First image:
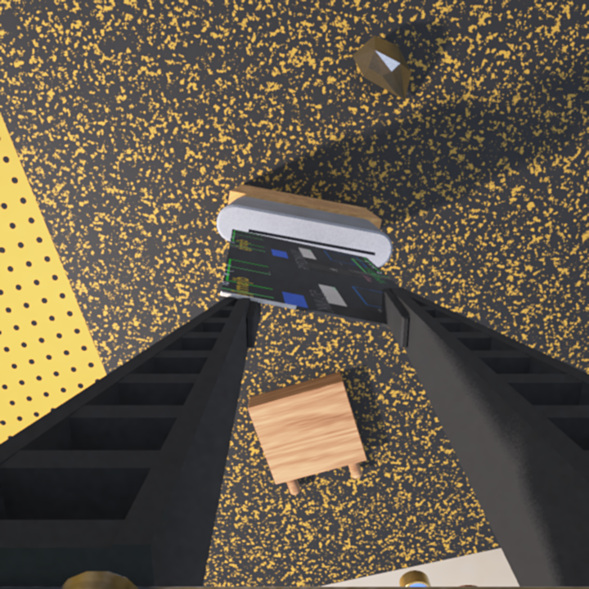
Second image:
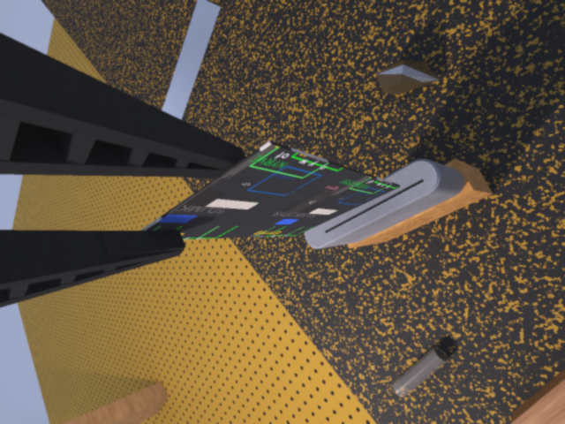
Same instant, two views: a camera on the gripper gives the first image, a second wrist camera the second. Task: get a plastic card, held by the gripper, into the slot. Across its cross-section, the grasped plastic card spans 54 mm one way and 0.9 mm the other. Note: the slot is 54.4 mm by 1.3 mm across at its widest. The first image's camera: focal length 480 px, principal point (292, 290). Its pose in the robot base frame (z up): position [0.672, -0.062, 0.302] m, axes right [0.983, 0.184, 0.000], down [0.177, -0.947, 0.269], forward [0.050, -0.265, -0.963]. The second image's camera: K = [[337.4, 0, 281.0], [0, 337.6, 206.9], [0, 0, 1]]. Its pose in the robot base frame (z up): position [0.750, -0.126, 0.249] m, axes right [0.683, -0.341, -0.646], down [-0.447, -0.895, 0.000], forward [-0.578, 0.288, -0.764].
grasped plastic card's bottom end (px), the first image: (300, 244)
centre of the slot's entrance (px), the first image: (312, 242)
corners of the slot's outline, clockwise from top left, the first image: (251, 229), (373, 252), (372, 255), (250, 232)
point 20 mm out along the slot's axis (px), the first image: (314, 251)
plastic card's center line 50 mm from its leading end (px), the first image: (319, 276)
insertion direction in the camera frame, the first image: [0.00, -0.27, 0.96]
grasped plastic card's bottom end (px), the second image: (343, 212)
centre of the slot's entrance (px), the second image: (369, 208)
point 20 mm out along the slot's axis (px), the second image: (348, 208)
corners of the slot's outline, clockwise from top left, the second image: (326, 230), (420, 179), (421, 182), (327, 232)
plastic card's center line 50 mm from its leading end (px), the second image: (276, 207)
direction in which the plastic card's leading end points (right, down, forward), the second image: [0.58, 0.05, 0.81]
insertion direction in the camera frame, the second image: [0.65, 0.00, 0.76]
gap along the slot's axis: 14.8 mm
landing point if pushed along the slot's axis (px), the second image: (359, 212)
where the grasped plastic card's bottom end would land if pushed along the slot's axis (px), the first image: (299, 238)
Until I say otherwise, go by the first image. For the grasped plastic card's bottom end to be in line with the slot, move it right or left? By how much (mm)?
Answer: right, 5.2 mm
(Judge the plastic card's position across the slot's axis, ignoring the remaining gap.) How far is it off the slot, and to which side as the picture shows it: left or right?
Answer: 5.2 mm to the left
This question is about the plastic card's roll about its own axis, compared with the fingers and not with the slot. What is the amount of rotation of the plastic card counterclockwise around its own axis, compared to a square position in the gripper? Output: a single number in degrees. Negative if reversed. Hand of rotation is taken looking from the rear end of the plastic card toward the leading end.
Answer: -13
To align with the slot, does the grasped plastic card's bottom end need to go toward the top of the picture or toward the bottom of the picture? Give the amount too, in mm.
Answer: down, 1.8 mm
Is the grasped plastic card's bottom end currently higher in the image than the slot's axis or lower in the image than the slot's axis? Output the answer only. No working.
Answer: higher
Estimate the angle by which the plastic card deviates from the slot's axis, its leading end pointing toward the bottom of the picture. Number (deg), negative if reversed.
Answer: 0
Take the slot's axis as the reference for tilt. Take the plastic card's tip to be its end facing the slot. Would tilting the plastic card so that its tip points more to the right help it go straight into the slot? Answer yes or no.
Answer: yes
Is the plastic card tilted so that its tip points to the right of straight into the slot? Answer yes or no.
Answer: no
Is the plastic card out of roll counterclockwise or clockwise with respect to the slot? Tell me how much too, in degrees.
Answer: clockwise, 2°
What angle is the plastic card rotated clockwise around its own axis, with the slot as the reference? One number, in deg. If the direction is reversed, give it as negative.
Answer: 2
